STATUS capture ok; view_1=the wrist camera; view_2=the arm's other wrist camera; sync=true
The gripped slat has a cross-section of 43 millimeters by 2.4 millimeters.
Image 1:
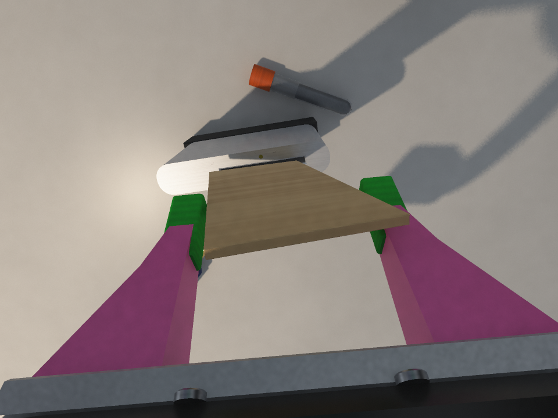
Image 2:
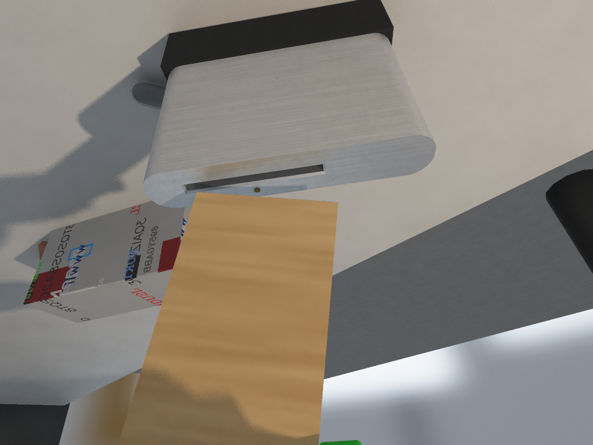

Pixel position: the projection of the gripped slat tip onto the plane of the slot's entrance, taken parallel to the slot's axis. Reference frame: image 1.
x=255, y=164
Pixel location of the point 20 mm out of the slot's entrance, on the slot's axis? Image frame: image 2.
x=253, y=233
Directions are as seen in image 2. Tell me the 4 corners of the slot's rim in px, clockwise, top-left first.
x=183, y=186, x=323, y=165, x=323, y=172, x=187, y=192
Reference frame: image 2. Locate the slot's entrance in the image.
x=253, y=179
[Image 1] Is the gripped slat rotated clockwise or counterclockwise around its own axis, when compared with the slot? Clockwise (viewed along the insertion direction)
clockwise
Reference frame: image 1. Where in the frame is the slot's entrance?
x=262, y=166
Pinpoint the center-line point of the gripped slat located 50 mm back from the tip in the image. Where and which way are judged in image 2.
x=230, y=380
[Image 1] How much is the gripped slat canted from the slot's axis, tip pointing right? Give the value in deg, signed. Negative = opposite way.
-9
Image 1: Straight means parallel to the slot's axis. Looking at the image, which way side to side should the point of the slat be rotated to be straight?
Right
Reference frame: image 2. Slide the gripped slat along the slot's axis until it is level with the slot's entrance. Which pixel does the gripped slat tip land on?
x=265, y=180
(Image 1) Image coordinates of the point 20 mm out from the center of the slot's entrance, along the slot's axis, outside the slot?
x=260, y=177
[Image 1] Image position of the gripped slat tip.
x=254, y=168
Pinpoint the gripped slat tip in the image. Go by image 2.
x=266, y=198
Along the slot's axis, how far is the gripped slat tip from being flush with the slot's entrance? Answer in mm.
7 mm
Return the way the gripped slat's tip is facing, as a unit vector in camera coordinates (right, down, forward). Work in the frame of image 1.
[-0.19, -0.26, 0.95]
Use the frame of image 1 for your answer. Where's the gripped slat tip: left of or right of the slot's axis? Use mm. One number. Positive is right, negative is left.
-4
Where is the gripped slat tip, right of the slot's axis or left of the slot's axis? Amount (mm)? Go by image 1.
left, 4 mm
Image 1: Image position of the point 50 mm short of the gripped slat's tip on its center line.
x=272, y=189
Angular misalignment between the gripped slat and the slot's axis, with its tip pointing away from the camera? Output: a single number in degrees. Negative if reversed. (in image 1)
10
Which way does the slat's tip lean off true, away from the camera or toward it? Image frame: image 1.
Away
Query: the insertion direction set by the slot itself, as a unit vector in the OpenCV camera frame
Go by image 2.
[-0.08, -0.82, 0.57]
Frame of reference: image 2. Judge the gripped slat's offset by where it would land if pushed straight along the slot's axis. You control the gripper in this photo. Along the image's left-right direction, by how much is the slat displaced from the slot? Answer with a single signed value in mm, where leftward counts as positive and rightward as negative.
-4 mm
